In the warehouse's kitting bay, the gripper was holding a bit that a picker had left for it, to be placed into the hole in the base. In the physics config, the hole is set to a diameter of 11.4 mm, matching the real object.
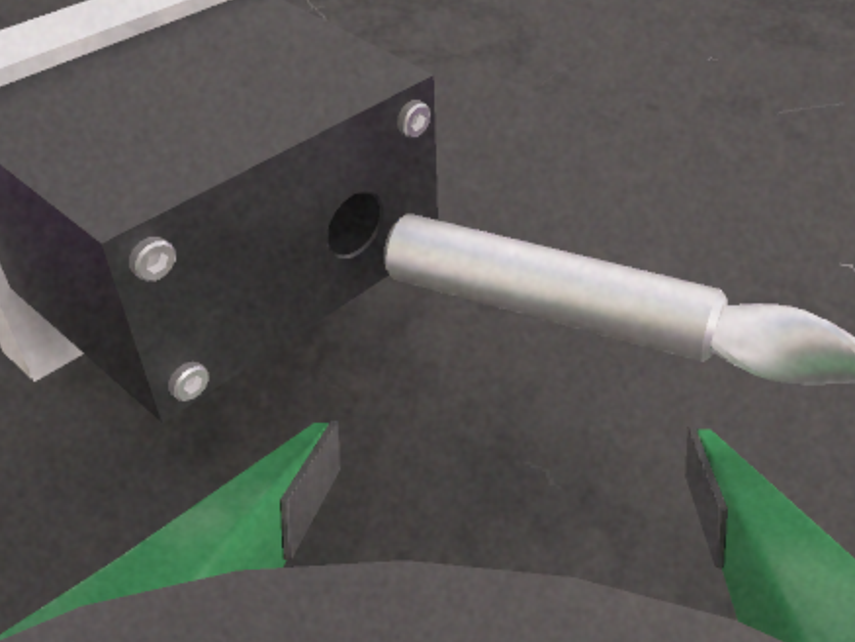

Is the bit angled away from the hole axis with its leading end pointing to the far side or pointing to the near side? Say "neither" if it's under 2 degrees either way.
near side
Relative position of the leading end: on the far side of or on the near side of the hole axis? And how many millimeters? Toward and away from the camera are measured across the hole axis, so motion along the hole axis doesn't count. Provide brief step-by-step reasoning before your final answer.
Leading end at (397, 245), hole at (355, 225)
Gap along the axis ≈ 9.0 mm
Pushed straight in, it lands at (359, 221)
Its miss has a component of 1.6 px to the far side
Scale that way ≈ 3.81 px/mm
Offset = 1.6 / 3.81 = 0.4 mm
Final answer: far side, 0.4 mm
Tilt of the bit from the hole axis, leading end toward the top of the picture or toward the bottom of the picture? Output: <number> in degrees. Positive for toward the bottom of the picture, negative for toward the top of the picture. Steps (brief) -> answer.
Leading end at (397, 245)
50 mm back along its center line: (698, 322)
If it were straight, that would be at (649, 403)
The difference has a component of 97.8 px toward the top of the picture
At about 7.01 px/mm, that's 97.8 / 7.01 = 14.0 mm
Its tail end leans asin(14.0 / 50) = 16° that way, so its leading end points toward the bottom of the picture
Final answer: +16
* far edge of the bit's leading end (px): (407, 253)
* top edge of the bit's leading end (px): (405, 220)
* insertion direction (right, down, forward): [-0.76, -0.47, 0.45]
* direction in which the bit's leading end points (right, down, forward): [-0.92, -0.25, 0.29]
